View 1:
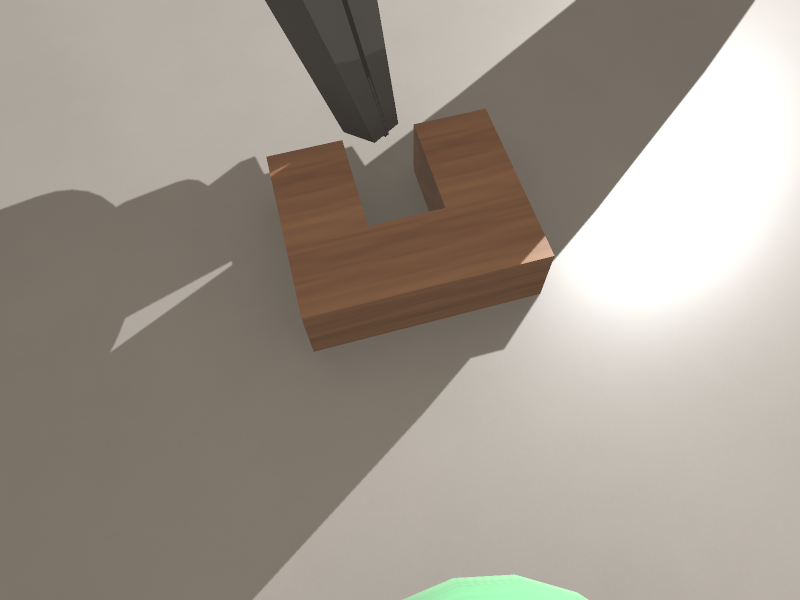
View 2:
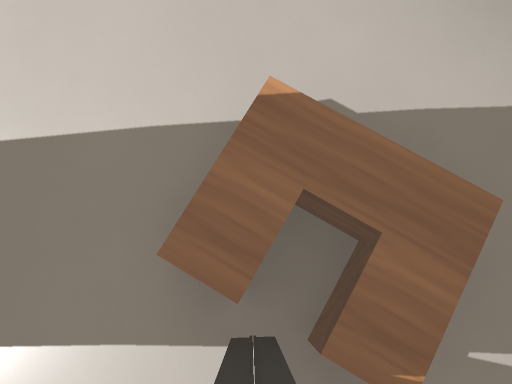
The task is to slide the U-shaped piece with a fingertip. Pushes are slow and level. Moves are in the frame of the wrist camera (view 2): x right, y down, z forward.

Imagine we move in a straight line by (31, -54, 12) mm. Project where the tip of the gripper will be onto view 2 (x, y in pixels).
(358, 165)

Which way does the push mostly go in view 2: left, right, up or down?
up

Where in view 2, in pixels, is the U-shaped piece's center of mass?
(330, 223)

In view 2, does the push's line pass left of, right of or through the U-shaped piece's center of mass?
Through it

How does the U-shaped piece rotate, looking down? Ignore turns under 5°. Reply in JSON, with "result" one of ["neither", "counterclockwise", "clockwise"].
{"result": "neither"}
